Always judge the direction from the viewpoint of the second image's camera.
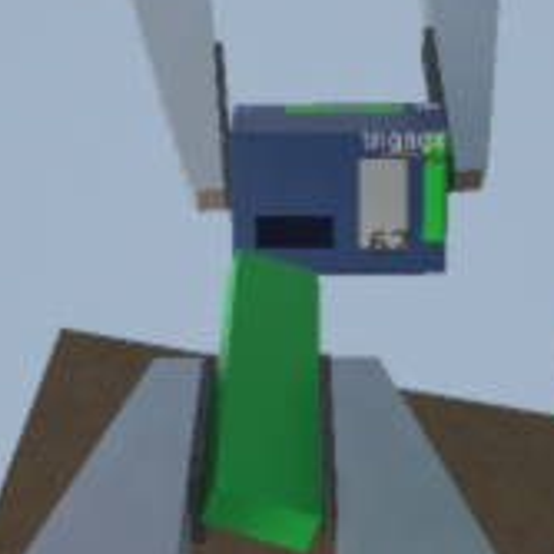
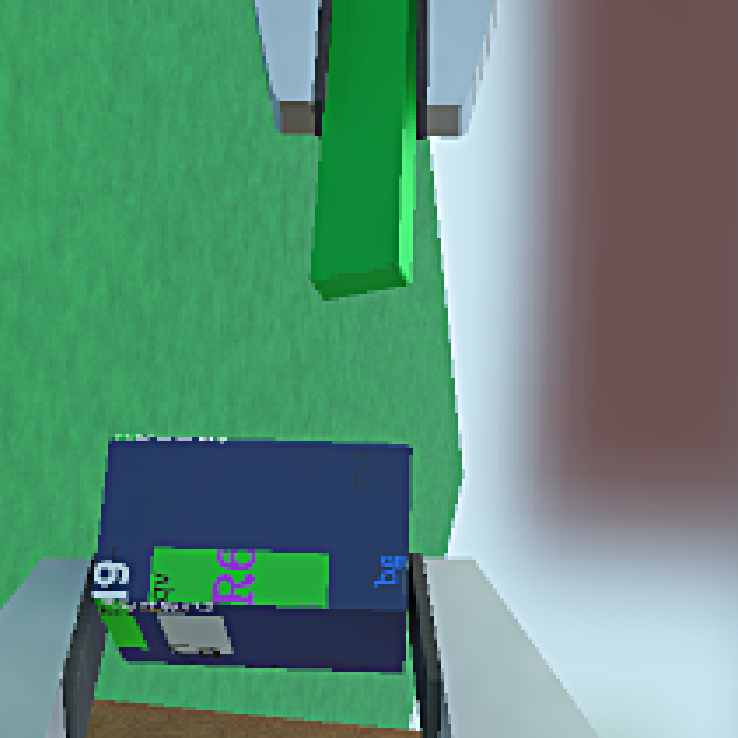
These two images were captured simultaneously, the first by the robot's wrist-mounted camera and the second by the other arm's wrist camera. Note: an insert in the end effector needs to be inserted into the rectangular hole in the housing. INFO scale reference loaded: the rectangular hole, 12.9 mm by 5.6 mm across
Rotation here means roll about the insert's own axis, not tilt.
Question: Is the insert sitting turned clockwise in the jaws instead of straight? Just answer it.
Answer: No
